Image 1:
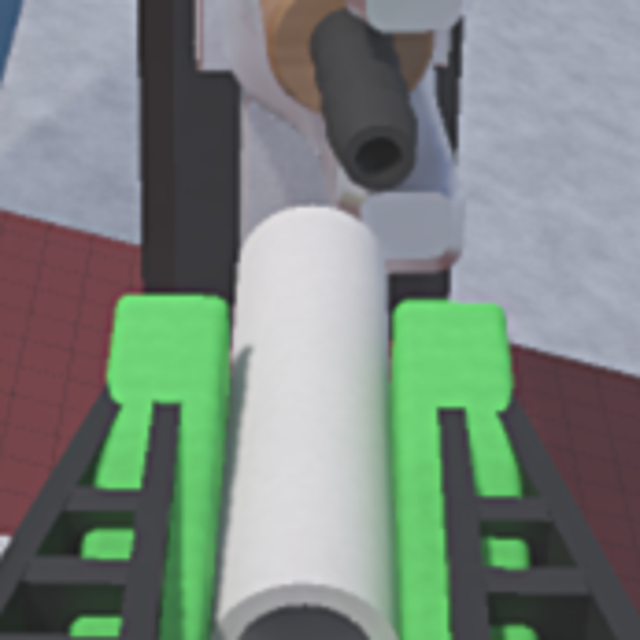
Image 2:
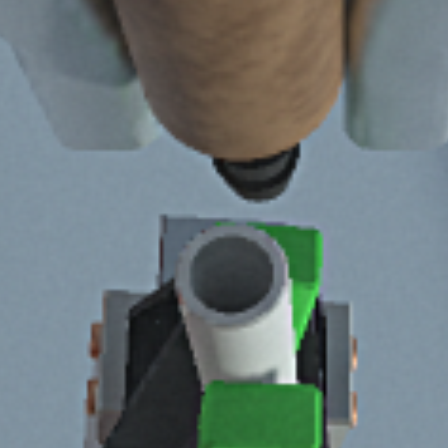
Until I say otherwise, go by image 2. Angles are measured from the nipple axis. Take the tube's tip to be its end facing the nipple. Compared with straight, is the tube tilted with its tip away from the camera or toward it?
It's tilted with its tip away from the camera.

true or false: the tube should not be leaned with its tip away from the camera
true

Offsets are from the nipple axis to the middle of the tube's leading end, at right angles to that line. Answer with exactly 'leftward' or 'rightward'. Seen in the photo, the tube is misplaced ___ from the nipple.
leftward

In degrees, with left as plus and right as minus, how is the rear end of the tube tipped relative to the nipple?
+2°

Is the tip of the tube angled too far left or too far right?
Too far right

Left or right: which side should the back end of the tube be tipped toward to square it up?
Right

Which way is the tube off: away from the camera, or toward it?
toward
